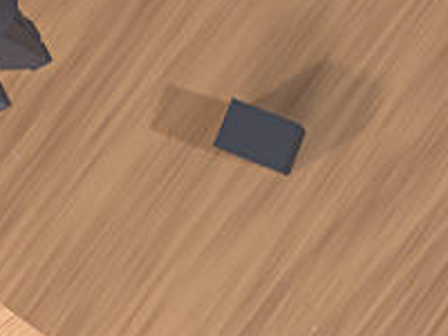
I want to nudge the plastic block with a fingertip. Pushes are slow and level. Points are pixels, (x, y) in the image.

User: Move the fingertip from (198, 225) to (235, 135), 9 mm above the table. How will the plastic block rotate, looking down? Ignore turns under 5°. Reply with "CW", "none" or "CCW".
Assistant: CW

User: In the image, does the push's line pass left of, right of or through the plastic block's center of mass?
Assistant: Left of it
